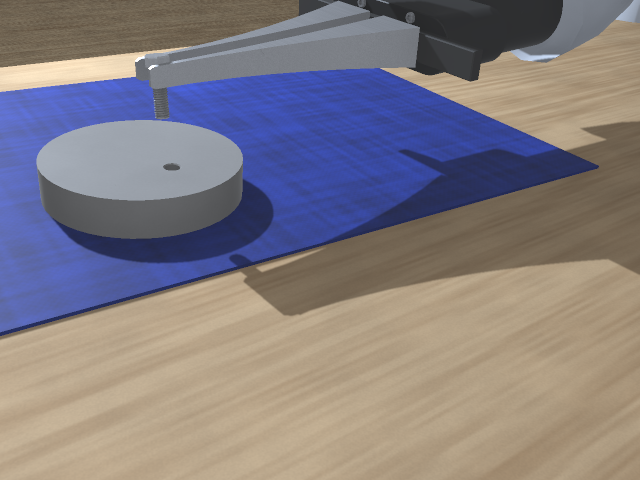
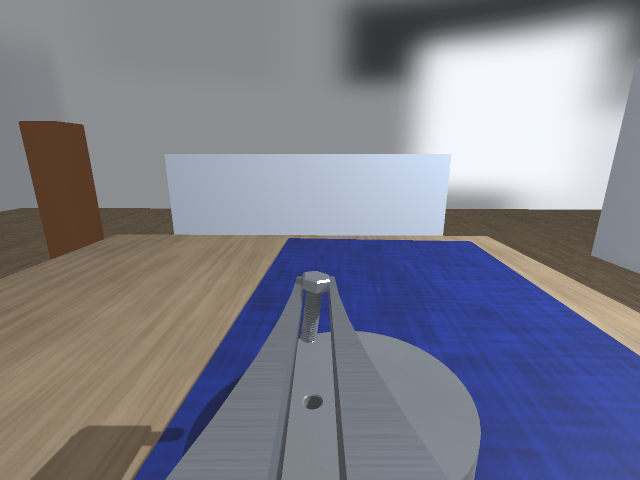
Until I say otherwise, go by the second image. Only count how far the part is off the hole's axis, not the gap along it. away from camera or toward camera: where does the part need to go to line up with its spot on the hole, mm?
toward camera, 4.7 mm

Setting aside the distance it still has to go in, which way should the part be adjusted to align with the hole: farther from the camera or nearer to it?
Nearer

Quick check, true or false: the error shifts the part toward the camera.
False

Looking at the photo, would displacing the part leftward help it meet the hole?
No

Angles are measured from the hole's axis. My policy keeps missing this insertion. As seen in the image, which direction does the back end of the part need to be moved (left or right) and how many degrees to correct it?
Left, 7 degrees

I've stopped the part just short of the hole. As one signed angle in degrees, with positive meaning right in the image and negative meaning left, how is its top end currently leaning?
7°
